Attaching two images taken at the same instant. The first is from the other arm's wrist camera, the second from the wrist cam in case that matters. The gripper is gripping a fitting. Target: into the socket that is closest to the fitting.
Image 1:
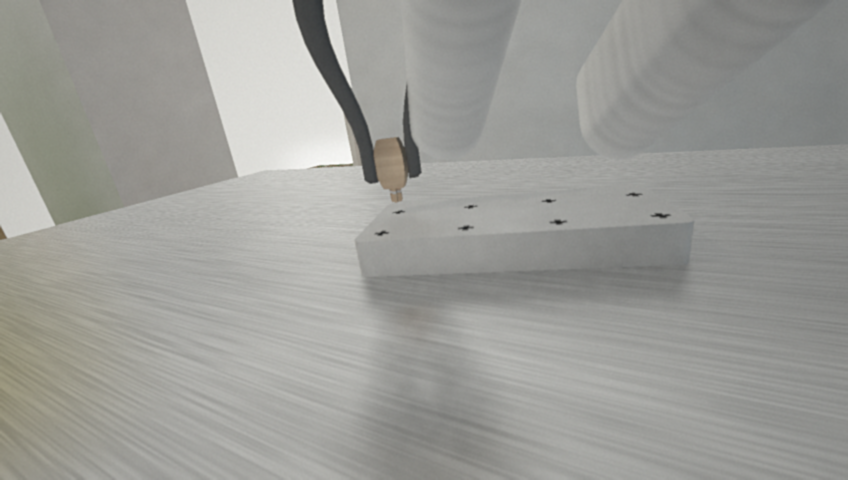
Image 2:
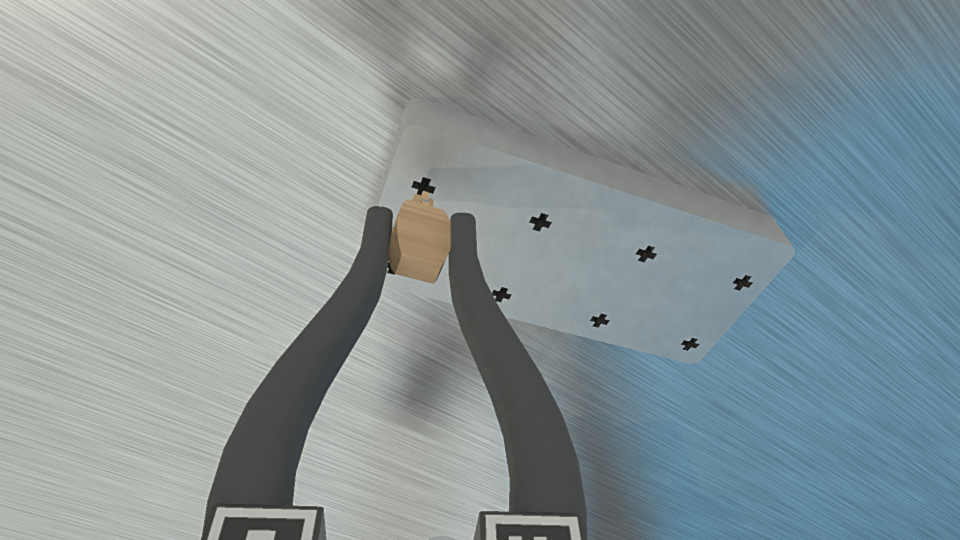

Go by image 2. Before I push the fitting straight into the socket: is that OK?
Yes. It's lined up and straight, so push it straight in.
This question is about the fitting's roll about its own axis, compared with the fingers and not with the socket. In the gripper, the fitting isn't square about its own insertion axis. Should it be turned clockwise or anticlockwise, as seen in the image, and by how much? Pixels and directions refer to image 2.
anticlockwise, 14.4°
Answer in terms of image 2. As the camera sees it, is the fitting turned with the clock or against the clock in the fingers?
with
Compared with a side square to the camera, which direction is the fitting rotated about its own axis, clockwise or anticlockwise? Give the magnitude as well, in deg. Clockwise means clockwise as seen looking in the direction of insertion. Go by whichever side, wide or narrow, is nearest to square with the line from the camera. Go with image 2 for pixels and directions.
14.4° clockwise
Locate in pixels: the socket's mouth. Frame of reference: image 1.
[398, 212]
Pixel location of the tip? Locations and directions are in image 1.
[397, 201]
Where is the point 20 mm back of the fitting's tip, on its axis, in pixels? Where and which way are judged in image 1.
[391, 163]
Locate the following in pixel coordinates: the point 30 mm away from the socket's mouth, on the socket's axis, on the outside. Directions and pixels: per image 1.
[390, 155]
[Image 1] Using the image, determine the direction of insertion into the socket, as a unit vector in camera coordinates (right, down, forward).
[0.13, 0.93, 0.34]
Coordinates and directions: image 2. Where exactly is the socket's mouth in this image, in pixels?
[423, 187]
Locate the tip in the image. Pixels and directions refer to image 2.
[422, 198]
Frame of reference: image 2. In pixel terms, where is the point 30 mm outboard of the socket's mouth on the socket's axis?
[419, 249]
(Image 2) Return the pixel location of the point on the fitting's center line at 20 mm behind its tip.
[420, 239]
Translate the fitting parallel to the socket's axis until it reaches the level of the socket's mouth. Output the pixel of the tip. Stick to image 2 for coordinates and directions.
[423, 187]
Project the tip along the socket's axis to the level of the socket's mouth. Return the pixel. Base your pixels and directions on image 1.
[398, 212]
